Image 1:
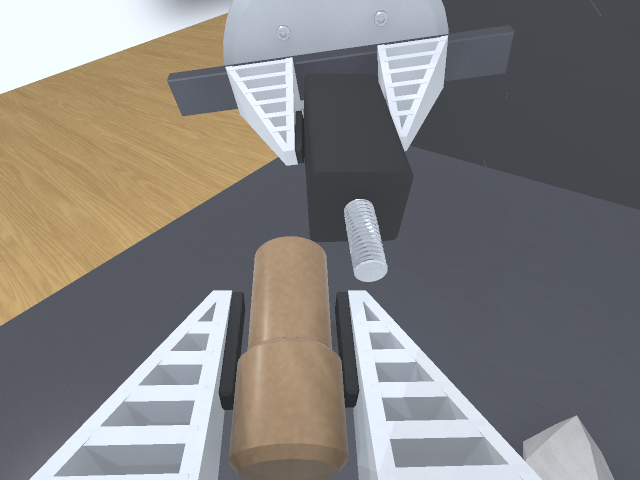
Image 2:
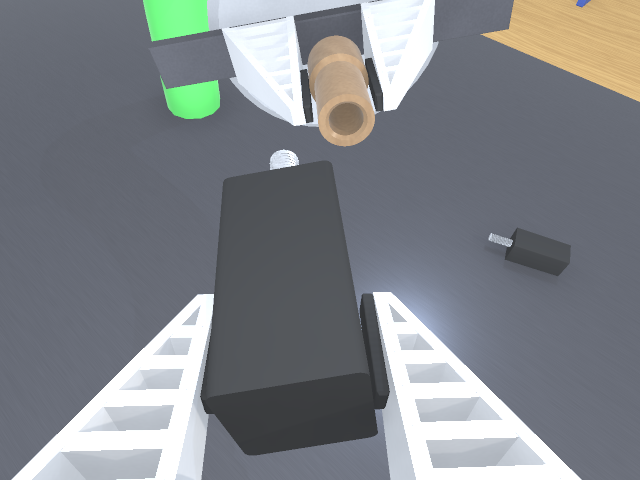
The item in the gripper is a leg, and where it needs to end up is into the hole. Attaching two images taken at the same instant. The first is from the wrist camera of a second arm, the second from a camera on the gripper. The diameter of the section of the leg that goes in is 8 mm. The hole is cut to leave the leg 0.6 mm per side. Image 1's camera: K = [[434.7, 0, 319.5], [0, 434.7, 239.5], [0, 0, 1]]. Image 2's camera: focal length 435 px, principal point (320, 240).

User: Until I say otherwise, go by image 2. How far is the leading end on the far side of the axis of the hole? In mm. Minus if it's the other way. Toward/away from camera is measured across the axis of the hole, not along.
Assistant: 8.9

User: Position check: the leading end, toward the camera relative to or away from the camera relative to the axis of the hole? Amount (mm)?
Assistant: Away, 8.9 mm

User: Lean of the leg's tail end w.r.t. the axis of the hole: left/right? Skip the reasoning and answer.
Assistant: Right

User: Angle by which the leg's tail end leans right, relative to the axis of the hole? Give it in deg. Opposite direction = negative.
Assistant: 2

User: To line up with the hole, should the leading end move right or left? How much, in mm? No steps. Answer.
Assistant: Right, 17.5 mm

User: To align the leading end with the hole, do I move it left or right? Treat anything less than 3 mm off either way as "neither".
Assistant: Right

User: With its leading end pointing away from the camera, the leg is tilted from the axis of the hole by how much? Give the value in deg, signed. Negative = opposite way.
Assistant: -1

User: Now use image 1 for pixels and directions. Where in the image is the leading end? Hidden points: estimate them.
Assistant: (371, 272)

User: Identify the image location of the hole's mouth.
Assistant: (290, 259)

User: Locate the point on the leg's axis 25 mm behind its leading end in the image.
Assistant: (356, 198)

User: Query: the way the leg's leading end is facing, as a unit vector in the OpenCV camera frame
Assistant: [0.08, 0.74, -0.67]

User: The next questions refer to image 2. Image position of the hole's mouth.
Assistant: (346, 121)

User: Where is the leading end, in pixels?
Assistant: (284, 161)

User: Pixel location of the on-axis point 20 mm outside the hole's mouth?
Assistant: (355, 163)

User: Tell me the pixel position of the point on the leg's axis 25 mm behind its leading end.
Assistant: (287, 222)

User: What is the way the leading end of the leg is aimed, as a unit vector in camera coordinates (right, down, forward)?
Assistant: [-0.09, -0.70, 0.71]

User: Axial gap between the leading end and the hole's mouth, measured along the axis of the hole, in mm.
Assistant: 2.5 mm

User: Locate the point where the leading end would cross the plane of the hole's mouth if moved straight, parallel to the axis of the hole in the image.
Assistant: (284, 156)

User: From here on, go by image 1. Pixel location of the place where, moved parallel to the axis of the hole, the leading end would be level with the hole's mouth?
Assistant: (372, 281)

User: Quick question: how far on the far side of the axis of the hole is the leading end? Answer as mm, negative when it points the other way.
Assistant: 9.6
